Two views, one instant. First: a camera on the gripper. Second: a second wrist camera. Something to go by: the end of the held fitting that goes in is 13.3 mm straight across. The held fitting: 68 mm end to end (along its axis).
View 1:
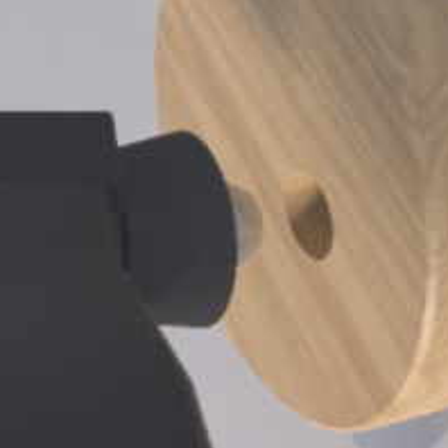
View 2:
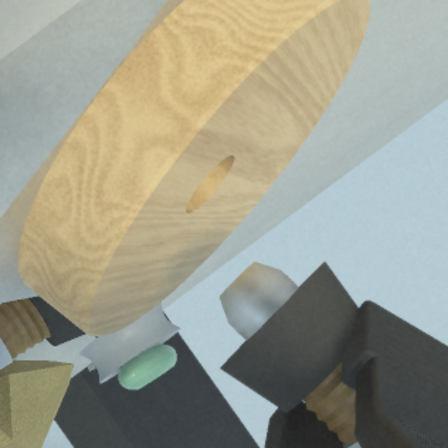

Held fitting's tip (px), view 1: x=246, y=222
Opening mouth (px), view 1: x=308, y=215
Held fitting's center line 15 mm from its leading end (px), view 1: x=148, y=231
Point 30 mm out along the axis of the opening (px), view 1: x=125, y=255
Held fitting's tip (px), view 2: x=237, y=279
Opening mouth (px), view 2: x=210, y=184
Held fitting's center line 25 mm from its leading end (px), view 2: x=337, y=375
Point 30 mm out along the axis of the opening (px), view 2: x=338, y=286
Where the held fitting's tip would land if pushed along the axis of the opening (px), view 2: x=170, y=226
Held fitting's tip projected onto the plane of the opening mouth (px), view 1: x=341, y=201

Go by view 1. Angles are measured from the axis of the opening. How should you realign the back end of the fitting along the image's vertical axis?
Tilt it down

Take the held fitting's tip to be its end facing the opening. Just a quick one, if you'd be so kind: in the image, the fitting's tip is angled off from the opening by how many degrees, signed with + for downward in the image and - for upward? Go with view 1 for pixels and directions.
+6°

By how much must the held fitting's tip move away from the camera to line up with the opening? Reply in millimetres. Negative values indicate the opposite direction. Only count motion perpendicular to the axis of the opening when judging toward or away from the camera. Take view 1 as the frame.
10.7

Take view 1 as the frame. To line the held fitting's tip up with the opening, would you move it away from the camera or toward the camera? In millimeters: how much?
Away, 10.7 mm

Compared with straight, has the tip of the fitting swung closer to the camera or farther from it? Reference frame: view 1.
farther

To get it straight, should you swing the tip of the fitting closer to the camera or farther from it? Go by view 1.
closer

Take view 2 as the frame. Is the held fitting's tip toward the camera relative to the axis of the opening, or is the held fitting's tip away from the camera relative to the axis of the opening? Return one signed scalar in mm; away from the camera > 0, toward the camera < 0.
-2.7

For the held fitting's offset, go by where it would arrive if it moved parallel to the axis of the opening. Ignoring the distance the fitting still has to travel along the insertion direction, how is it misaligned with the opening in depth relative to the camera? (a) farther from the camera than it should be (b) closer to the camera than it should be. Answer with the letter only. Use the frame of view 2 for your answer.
b

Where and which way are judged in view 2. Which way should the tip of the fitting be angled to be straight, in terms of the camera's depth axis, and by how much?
Away from the camera, 4°

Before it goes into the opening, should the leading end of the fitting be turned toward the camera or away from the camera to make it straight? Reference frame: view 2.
away
